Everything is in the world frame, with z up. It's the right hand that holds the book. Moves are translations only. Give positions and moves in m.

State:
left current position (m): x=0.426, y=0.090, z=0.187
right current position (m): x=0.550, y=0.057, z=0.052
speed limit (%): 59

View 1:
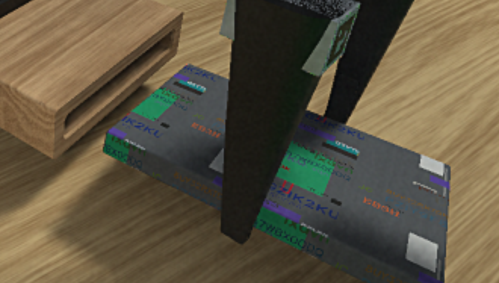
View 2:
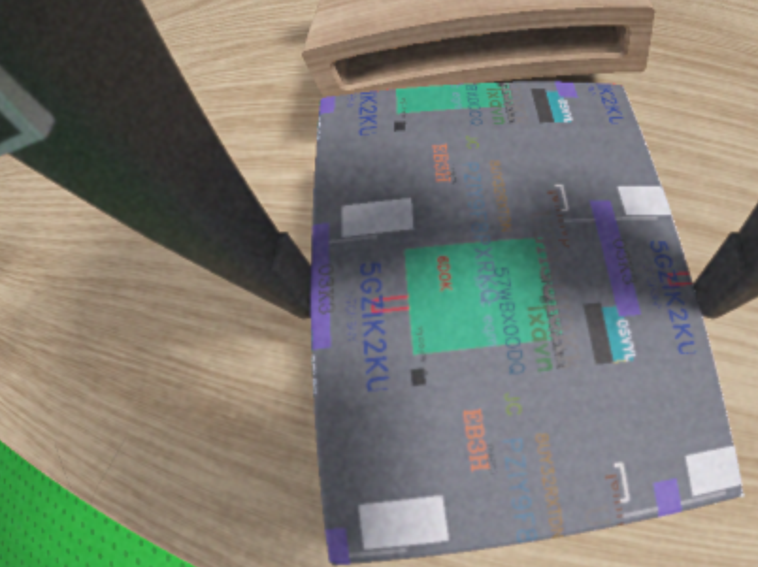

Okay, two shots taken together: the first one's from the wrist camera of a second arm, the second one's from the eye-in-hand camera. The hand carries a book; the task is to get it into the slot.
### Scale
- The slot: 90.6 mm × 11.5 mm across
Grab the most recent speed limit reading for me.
59%
